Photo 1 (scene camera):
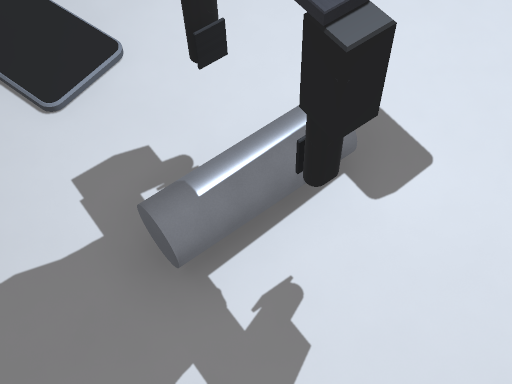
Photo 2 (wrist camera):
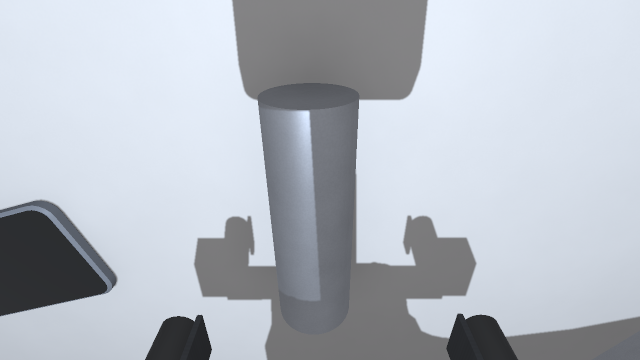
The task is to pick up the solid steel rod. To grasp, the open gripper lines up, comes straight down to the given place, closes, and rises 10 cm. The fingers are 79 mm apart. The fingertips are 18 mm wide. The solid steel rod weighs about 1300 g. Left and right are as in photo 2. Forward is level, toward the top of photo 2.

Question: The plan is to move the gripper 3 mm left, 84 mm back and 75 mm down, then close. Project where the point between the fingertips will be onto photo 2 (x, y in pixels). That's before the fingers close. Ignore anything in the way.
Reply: (319, 308)

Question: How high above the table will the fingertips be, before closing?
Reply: 10 mm

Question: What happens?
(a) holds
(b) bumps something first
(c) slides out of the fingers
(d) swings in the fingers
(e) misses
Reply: e

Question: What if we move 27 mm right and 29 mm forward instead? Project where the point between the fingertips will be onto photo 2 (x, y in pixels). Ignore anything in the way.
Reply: (428, 265)

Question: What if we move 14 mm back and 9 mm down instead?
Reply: (328, 334)

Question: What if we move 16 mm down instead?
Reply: (328, 292)

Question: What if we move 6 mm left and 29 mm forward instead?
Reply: (310, 265)

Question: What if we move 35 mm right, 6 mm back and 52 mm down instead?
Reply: (399, 240)

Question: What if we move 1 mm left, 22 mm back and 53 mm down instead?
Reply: (324, 263)
